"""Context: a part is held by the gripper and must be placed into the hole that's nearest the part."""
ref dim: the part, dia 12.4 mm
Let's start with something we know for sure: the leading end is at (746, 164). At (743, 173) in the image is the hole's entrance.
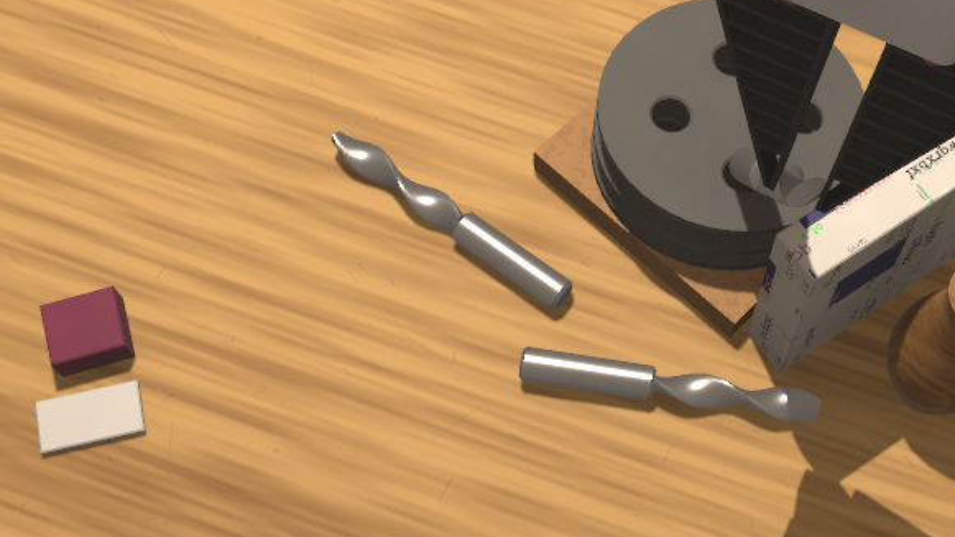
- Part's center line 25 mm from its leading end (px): (758, 170)
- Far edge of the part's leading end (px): (752, 151)
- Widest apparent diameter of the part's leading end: 29 px
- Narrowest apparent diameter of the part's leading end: 28 px
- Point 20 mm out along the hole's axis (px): (753, 143)
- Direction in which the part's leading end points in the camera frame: [-0.06, -0.17, 0.98]
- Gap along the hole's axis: 3.8 mm
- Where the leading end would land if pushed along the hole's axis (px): (744, 170)
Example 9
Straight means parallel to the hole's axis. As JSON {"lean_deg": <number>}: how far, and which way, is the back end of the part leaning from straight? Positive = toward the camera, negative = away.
{"lean_deg": 33}
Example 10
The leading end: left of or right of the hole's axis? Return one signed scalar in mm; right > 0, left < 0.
0.2
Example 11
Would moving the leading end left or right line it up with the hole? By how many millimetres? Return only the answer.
Left, 0.2 mm
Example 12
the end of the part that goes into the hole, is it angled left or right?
left
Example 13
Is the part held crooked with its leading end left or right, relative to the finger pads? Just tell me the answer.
Left
